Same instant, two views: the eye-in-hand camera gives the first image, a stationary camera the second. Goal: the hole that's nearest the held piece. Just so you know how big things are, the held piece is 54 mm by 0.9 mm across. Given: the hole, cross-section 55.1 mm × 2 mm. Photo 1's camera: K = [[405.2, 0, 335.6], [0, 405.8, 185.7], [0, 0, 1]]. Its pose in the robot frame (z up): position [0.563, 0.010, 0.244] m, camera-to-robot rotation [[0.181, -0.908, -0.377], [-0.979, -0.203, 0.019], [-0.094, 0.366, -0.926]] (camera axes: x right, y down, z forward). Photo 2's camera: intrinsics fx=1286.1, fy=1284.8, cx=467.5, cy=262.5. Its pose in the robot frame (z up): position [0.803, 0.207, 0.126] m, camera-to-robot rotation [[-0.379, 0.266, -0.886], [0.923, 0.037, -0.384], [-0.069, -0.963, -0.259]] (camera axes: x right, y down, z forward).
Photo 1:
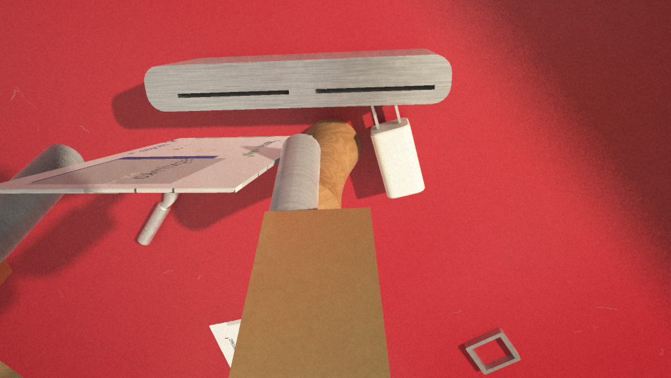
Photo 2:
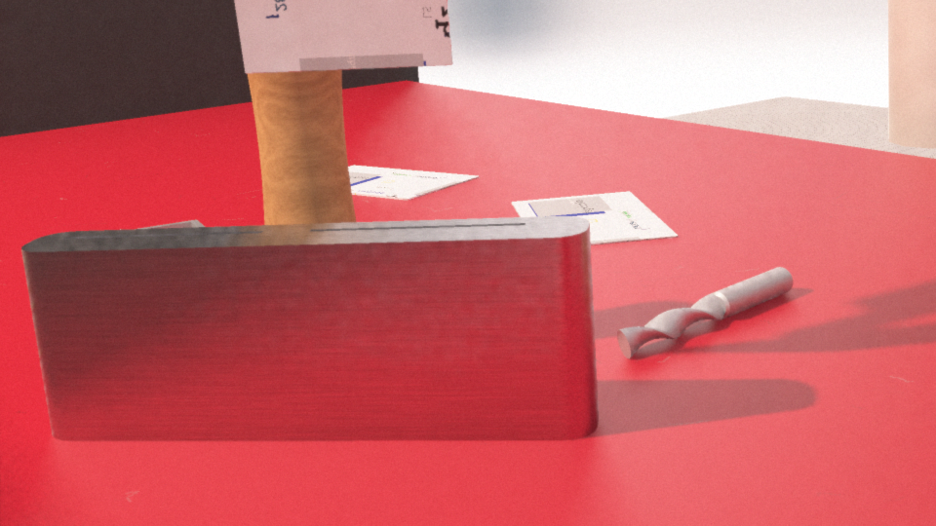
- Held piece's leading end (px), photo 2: [347, 69]
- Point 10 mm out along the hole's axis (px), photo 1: [225, 97]

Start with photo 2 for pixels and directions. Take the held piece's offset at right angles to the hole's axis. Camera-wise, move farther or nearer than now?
Nearer

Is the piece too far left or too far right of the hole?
left

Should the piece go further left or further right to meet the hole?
right
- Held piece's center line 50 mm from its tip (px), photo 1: [186, 159]
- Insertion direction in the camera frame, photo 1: [0.09, -0.37, 0.93]
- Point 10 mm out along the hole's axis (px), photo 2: [412, 188]

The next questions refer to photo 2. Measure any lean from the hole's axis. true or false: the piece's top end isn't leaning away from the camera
true

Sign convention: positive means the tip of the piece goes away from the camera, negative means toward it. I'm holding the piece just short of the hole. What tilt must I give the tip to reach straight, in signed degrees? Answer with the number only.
-8
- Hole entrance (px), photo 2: [416, 227]
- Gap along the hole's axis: 38.9 mm

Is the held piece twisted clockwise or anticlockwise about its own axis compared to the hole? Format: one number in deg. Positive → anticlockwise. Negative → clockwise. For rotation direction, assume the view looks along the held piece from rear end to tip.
0
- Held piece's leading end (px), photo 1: [245, 137]
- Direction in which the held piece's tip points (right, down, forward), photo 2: [0.08, 0.92, 0.39]

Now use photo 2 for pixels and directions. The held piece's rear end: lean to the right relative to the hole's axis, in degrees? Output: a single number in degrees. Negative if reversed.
-1

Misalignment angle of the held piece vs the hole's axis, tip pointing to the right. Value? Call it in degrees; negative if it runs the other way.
+1
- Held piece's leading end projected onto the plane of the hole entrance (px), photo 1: [269, 117]
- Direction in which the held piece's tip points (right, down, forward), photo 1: [0.11, -0.23, 0.97]
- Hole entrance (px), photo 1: [232, 94]
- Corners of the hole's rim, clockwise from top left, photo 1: [178, 93], [287, 90], [288, 94], [179, 97]
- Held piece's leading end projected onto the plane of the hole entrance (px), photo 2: [361, 218]

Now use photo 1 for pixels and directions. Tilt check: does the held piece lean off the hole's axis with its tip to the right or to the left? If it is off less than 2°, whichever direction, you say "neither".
neither

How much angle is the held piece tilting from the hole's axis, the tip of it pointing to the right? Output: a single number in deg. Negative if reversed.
+1
